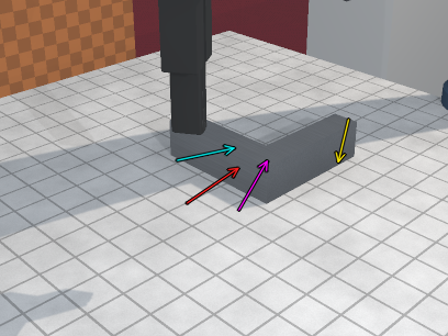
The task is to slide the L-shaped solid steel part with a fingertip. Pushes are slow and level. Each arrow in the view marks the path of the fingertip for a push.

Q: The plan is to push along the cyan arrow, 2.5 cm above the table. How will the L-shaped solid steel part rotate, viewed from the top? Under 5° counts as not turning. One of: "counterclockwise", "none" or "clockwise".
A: none
